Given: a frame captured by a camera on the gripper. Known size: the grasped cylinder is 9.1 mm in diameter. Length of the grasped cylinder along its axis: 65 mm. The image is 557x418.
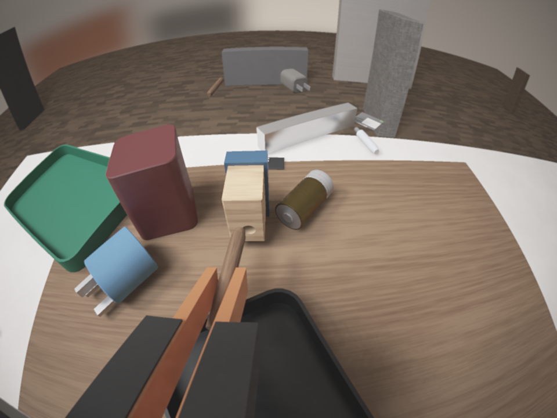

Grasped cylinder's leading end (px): [240, 230]
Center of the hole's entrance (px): [248, 229]
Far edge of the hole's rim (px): [248, 233]
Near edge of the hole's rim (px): [249, 225]
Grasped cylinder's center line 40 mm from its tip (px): [225, 287]
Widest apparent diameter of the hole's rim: 14 px
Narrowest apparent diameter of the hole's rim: 8 px
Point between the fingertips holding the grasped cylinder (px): [227, 278]
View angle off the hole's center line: 53 deg
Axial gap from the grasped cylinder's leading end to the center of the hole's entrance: 10.8 mm
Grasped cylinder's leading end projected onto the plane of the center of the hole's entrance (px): [241, 216]

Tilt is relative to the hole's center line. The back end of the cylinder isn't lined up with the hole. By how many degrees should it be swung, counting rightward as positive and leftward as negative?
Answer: +8°

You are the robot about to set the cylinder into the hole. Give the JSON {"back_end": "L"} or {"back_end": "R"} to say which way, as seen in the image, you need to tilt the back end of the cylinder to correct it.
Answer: {"back_end": "R"}

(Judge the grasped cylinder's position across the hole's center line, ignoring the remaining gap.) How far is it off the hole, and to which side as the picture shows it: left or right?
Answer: 5.4 mm to the left

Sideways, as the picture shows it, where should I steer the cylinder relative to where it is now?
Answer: Further right

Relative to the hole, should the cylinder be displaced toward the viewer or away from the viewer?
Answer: Away from the viewer

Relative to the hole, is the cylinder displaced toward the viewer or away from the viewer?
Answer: Toward the viewer
